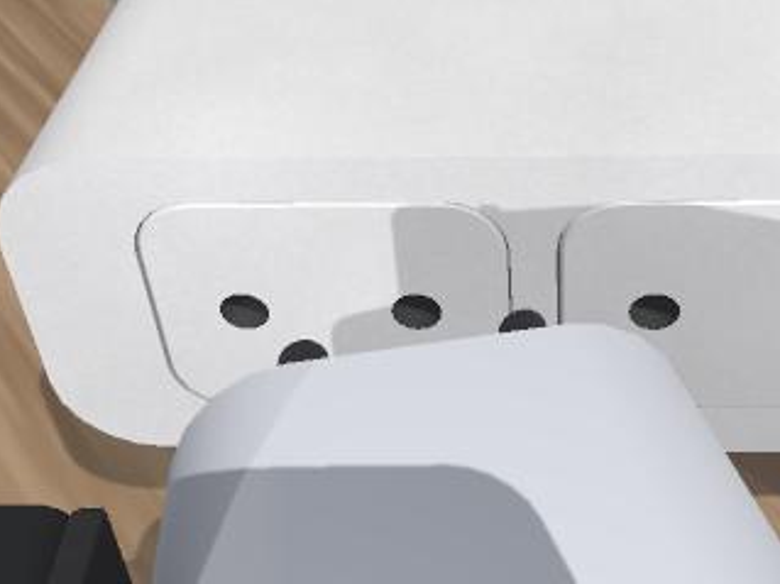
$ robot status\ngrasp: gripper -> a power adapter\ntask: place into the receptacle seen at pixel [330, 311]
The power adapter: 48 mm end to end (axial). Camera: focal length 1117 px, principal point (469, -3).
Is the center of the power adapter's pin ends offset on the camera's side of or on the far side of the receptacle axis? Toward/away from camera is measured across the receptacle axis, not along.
camera's side

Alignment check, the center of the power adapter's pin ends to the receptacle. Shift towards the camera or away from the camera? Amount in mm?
away, 18.6 mm

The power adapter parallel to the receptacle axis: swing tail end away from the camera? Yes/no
yes

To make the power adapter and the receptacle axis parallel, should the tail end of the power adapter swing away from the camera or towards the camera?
away

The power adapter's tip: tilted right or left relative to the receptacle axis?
left

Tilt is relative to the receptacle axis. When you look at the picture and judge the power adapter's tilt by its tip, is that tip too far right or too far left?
The tip is too far left.

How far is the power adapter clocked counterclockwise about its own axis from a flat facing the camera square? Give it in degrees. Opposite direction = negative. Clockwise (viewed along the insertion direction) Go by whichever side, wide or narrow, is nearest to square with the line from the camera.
-6

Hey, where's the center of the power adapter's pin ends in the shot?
(414, 344)

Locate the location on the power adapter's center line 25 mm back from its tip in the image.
(455, 543)

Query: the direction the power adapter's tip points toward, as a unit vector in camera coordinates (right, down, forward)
[-0.16, -0.22, 0.96]

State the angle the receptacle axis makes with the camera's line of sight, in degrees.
48 degrees

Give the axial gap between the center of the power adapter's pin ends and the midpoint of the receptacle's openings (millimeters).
18.7 mm

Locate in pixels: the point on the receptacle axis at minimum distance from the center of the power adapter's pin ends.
(300, 462)

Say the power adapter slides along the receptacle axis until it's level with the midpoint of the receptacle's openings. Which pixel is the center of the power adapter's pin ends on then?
(430, 197)
